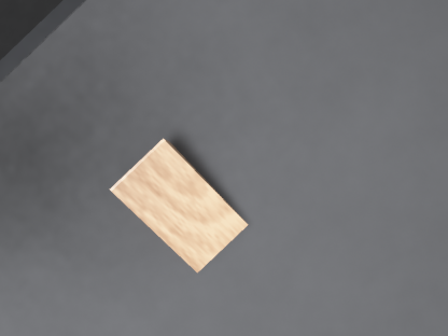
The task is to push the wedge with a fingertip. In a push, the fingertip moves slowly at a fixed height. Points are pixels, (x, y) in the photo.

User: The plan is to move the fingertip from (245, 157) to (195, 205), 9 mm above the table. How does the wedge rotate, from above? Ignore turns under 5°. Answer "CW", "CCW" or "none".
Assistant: CW
